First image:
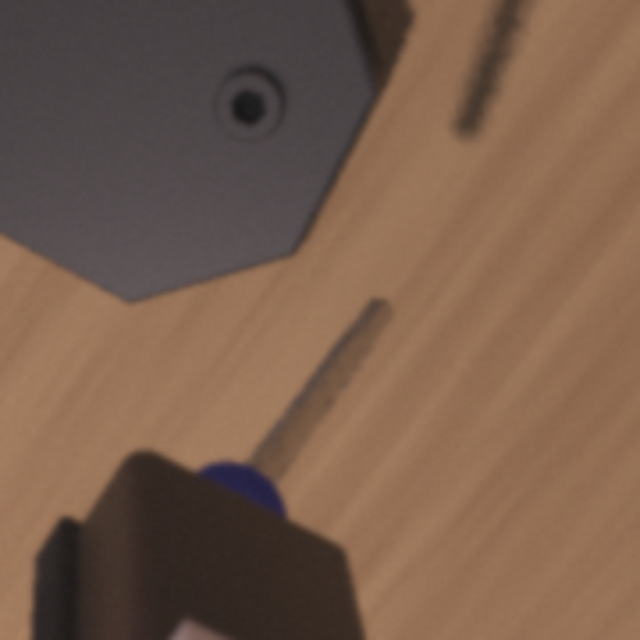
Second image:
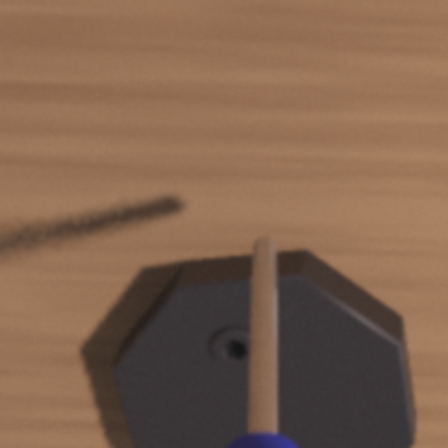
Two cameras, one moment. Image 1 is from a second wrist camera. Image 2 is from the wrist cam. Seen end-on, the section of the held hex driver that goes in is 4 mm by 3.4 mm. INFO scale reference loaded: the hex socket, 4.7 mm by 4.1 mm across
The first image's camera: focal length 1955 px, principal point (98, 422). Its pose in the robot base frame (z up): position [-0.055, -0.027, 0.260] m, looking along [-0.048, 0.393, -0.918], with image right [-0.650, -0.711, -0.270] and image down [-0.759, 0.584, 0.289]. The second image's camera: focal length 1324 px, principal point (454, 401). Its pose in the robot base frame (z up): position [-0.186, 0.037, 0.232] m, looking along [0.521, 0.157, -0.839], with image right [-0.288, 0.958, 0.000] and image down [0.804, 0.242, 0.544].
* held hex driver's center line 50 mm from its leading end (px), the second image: (262, 409)
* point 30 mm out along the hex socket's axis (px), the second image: (210, 438)
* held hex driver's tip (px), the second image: (264, 244)
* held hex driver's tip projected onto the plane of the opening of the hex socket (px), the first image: (392, 289)
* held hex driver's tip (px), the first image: (379, 310)
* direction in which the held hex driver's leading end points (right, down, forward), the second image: [-0.11, -0.57, 0.82]
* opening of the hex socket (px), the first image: (247, 107)

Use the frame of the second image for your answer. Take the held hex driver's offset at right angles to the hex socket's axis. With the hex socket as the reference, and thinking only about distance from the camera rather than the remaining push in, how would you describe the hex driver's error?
Closer to the camera than the target

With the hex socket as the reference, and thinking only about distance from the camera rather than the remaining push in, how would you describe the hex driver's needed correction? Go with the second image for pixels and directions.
Further from the camera
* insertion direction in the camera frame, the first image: [0.27, -0.29, 0.92]
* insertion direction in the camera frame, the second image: [0.00, -0.54, 0.84]
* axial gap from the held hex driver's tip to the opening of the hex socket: 12 mm
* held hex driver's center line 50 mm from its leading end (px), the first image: (269, 462)
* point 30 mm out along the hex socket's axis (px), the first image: (195, 144)
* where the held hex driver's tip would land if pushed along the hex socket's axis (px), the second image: (272, 215)

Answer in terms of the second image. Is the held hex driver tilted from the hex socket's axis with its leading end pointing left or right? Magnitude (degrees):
left, 6.6°

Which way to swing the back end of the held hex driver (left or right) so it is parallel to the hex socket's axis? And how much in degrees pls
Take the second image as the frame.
left, 6.6°
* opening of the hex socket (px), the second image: (234, 350)

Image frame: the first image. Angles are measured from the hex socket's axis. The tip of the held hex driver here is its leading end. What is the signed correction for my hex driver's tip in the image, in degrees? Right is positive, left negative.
-4.7°

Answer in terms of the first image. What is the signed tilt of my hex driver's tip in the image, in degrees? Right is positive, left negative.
4.7°
